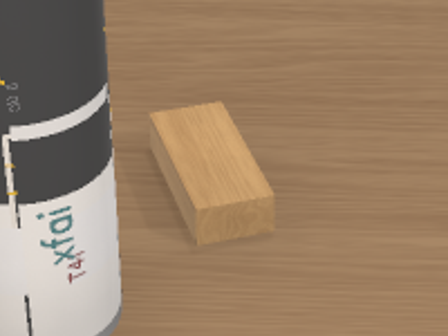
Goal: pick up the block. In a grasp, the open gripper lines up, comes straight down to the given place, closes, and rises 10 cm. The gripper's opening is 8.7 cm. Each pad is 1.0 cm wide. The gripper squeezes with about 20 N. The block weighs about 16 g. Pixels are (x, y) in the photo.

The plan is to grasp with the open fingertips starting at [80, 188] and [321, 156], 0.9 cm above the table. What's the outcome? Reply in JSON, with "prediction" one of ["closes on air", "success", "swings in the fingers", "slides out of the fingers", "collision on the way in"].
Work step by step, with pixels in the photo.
Way in: clear.
The fingers overlap it by 0.6 cm from their tips.
Width at the pads: 2.7 cm
Once gripped, the pads press on it head-on.
Weight: about 16 g
Center of mass: [209, 170], 0.2 cm horizontally from the middle of where it's gripped
The pads can hold that.
Answer: {"prediction": "success"}
